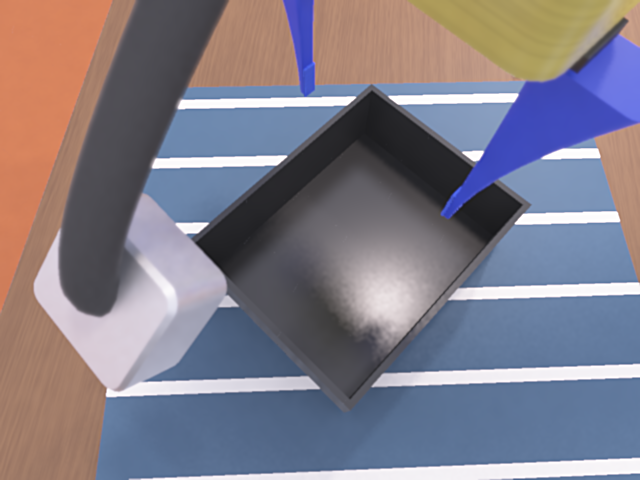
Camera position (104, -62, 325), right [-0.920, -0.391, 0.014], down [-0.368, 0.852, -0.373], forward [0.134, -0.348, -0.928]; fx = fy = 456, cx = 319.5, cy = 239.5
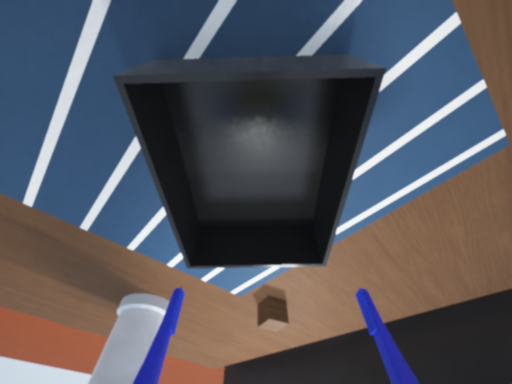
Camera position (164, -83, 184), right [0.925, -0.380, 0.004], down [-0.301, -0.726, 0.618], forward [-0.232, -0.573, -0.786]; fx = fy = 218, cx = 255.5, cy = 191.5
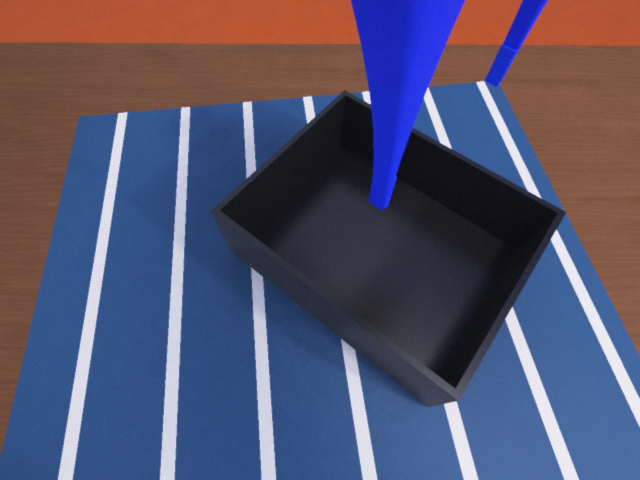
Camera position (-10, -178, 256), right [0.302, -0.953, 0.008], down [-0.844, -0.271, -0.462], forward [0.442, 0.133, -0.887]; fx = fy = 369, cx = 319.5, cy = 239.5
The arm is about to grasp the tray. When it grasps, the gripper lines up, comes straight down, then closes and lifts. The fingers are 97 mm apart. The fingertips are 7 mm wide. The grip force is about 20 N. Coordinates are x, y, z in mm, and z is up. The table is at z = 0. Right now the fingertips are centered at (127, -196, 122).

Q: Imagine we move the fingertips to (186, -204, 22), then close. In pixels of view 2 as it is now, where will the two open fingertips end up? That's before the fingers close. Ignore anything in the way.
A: (275, 169) and (385, 170)

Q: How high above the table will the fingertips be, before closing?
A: 22 mm

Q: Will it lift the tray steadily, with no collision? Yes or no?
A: Yes
